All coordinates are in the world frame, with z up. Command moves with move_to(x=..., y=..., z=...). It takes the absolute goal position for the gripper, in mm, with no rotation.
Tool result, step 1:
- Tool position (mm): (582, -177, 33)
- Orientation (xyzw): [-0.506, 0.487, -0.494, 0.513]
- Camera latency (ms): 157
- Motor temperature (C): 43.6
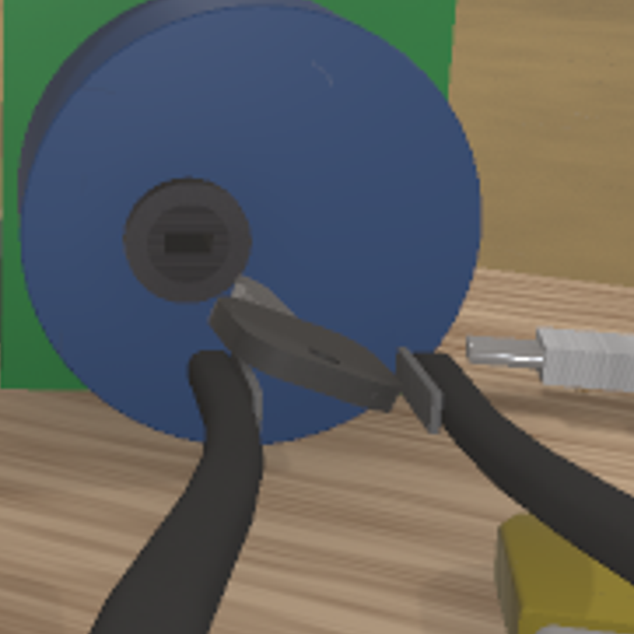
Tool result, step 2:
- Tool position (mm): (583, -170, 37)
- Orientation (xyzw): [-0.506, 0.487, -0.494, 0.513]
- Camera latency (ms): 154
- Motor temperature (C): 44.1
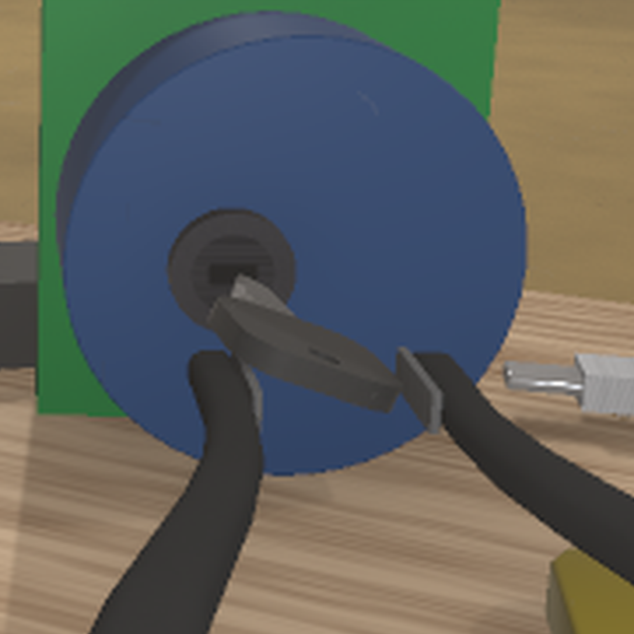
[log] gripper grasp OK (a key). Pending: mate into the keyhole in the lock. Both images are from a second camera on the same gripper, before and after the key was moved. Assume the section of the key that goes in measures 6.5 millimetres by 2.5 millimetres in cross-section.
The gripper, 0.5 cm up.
move_to(x=583, y=-170, z=42)
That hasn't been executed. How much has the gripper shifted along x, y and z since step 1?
(1, 7, 4)
